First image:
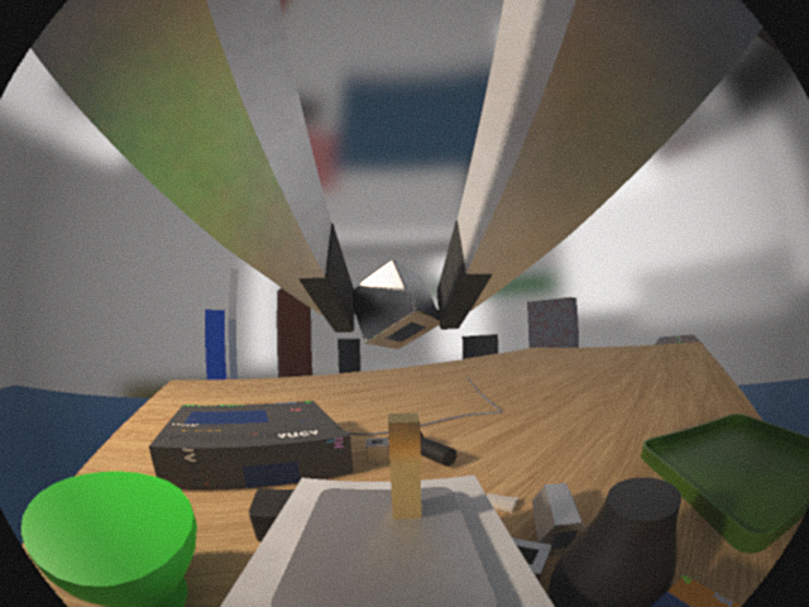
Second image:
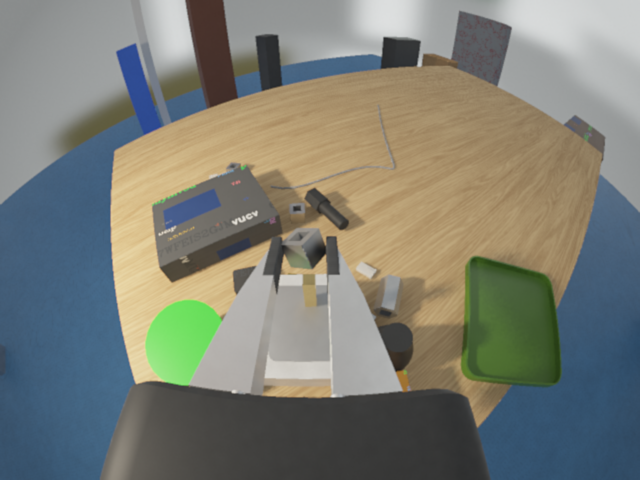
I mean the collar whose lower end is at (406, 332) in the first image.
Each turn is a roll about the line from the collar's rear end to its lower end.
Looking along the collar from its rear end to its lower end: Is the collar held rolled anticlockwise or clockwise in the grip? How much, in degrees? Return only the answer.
Clockwise, 34 degrees
